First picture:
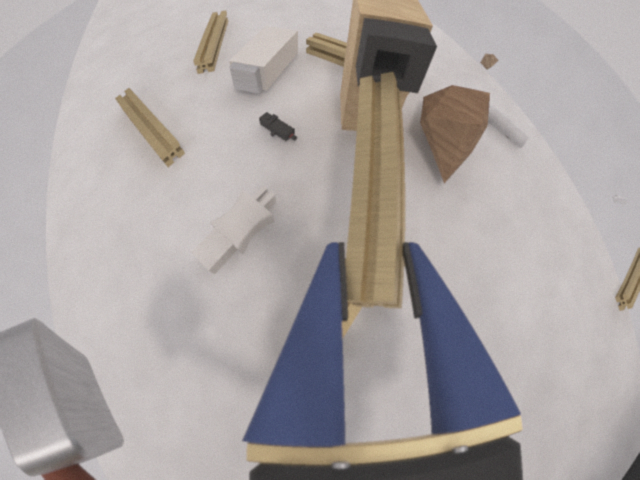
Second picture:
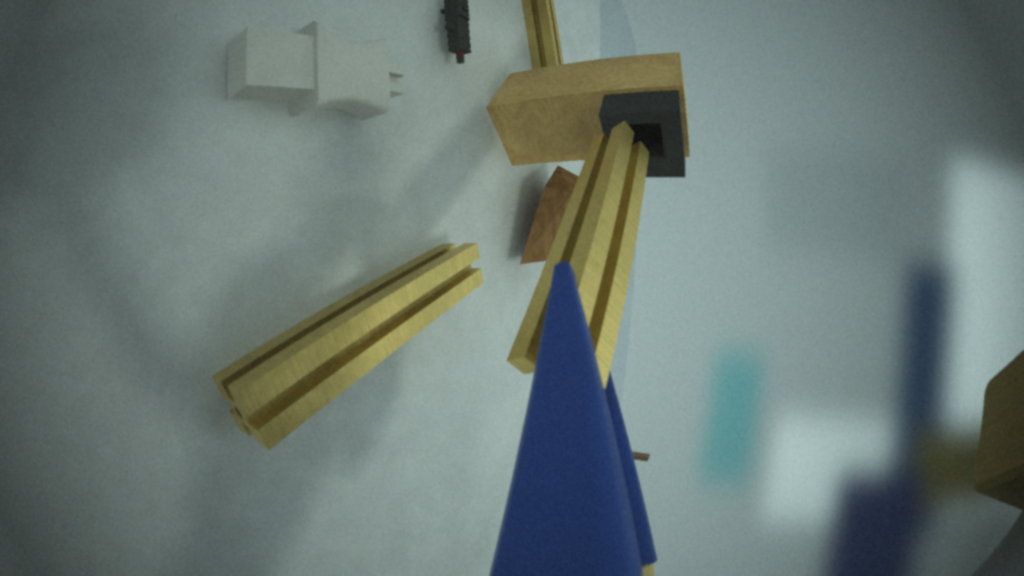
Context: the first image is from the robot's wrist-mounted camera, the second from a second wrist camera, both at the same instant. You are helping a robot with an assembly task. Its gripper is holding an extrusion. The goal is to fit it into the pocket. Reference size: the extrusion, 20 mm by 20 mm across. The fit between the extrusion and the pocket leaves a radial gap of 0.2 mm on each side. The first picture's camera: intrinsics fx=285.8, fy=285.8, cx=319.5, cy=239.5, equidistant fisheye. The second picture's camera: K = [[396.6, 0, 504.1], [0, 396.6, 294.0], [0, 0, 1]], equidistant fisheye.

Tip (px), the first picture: (381, 87)
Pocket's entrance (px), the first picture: (390, 66)
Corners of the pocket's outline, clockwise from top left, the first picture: (377, 50), (411, 55), (402, 80), (371, 76)
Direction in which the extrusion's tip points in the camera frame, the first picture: [0.12, -0.94, 0.33]
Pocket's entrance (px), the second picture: (642, 141)
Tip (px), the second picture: (620, 145)
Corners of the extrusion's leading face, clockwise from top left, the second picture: (592, 140), (624, 120), (649, 152), (616, 169)
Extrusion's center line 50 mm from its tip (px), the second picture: (605, 206)
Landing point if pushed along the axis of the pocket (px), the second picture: (622, 133)
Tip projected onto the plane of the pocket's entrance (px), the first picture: (379, 76)
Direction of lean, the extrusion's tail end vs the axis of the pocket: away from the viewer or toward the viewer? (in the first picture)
Toward
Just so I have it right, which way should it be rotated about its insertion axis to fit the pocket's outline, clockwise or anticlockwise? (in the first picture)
Clockwise
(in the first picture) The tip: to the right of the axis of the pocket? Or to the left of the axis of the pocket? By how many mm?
Left, 8.4 mm
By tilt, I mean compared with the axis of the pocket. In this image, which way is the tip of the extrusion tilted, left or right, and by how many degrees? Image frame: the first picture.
Right, 6 degrees
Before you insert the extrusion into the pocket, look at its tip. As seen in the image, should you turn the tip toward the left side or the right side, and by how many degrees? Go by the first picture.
The left side, 6 degrees
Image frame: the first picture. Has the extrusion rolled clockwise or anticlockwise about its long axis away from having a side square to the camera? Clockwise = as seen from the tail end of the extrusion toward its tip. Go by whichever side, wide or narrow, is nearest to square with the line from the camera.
Anticlockwise
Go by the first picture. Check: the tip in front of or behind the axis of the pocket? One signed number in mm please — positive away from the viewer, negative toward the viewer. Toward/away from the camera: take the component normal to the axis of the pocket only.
6.9
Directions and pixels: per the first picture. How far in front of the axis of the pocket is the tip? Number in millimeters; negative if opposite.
-6.9
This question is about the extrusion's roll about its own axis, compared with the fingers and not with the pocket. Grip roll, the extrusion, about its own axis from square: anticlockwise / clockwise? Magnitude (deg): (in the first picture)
Anticlockwise, 25°
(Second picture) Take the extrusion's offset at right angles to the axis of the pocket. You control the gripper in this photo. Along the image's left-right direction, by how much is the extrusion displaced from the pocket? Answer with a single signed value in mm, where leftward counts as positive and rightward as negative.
+10.6 mm
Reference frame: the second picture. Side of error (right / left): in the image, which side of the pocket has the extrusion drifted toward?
Left
